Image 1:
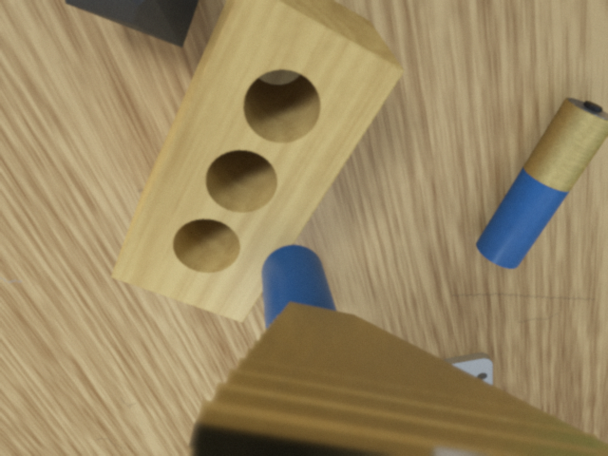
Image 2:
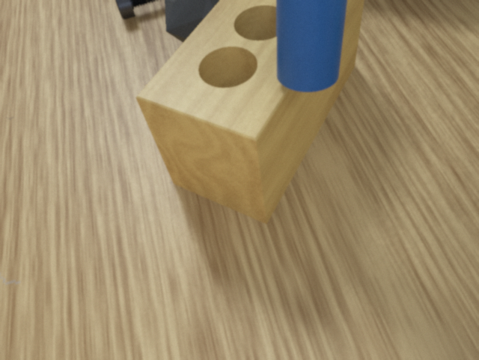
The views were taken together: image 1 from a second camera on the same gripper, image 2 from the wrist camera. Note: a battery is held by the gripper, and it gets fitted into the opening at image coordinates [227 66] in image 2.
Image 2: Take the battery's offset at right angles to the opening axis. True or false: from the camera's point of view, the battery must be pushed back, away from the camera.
True
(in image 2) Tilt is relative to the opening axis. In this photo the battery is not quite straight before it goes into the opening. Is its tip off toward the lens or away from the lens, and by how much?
Toward the lens, 11.1°
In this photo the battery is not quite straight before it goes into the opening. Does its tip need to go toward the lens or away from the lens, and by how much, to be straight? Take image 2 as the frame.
Away from the lens, 11.1°
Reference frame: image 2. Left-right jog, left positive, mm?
18.8 mm
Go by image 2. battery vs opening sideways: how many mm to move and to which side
18.8 mm, left
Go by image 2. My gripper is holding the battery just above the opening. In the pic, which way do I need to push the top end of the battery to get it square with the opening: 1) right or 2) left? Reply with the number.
2
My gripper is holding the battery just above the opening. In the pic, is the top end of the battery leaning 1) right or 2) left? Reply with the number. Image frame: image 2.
1
